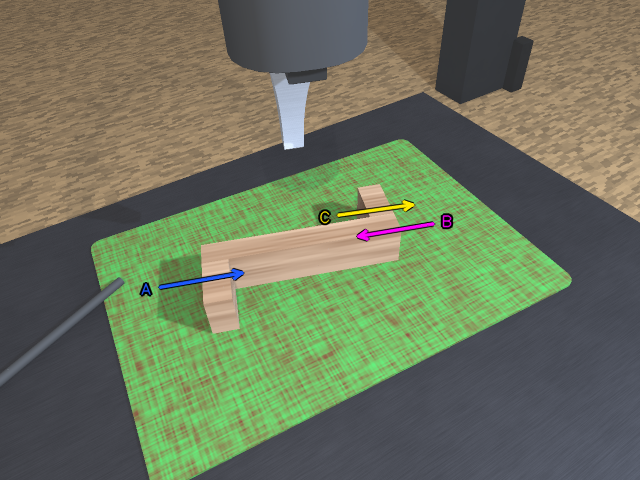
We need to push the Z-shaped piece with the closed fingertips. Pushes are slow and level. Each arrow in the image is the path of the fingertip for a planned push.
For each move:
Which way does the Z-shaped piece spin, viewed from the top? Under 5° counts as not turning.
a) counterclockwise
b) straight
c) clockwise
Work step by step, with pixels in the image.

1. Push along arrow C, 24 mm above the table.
Center of mass: (303, 252)
Path: (338, 215) to (412, 204)
Looking along the push, its line passes 22 mm left of the center of mass.
Pushing on the left turns it clockwise.
Answer: c
